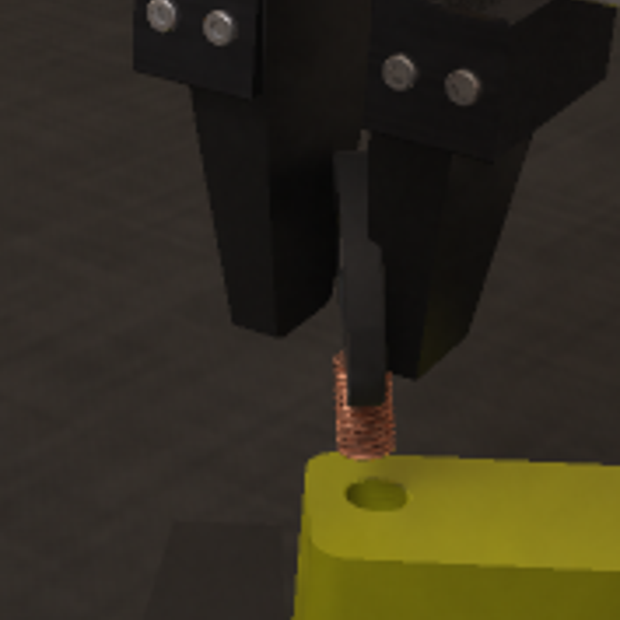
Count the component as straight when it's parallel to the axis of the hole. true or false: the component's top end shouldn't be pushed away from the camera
true
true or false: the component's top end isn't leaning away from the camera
false
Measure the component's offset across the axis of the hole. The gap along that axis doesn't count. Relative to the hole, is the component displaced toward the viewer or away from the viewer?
Toward the viewer
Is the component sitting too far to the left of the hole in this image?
Yes
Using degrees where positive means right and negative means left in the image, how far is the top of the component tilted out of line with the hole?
-7°
